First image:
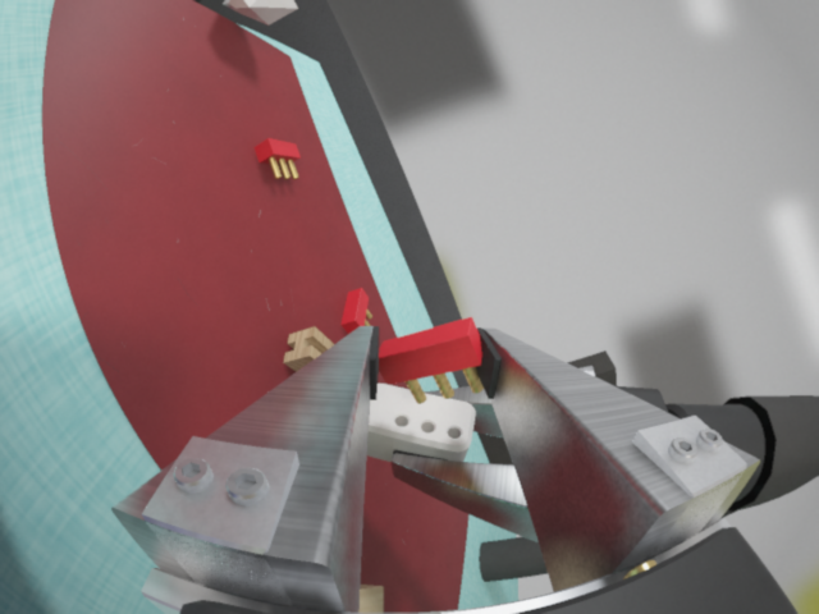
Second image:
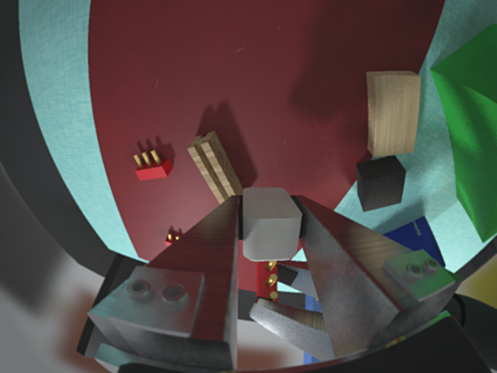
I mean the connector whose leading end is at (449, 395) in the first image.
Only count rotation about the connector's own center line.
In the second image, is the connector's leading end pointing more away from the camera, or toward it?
Toward
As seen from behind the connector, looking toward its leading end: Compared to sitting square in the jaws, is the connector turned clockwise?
Yes
